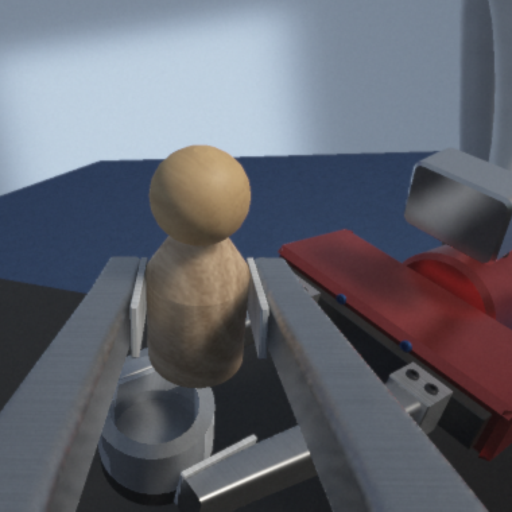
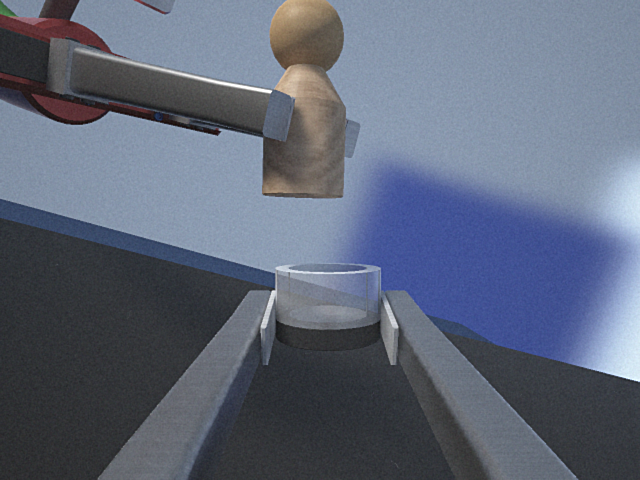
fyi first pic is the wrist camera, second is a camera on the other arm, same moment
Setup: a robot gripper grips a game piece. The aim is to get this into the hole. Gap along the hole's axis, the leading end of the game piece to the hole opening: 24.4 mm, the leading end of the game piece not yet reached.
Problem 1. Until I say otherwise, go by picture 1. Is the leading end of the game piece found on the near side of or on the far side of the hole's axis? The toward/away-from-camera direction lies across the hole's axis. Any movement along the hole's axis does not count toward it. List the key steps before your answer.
Picture 1: leading end at (195,351), hole at (154,402)
Picture 2: leading end at (302,196), hole at (327,267)
Let g be the gap along the axis, d the offset away from picture 1's camera, and s the offset to the right in picture 1
s ≈ 12.2 mm
In picture 1 it looks 12.7 mm out along the axis: 0.61 g + 0.79 d - 0.04 s = 12.7
In picture 2 it looks 23.3 mm out along the axis: 0.99 g - 0.06 d - 0.09 s = 23.3
Solving: g = 24.5 mm, d = -2.2 mm
Answer: Near side
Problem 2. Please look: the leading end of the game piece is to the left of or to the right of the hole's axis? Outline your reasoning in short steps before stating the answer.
Leading end at (195,351), hole at (154,402)
Gap along the axis ≈ 24.4 mm
Pushed straight in, it lands at (194,407)
Its miss has a component of 39.9 px right
Scale that way ≈ 3.27 px/mm
Offset = 39.9 / 3.27 = 12.2 mm
Answer: Right
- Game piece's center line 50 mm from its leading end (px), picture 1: (199,197)
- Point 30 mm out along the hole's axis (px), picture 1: (151,332)
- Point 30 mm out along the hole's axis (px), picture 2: (328,182)
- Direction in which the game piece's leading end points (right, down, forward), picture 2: [-0.03, 1.00, 0.07]
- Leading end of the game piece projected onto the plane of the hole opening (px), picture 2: (303,270)
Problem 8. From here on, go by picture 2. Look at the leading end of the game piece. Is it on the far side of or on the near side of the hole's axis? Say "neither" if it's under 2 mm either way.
Near side
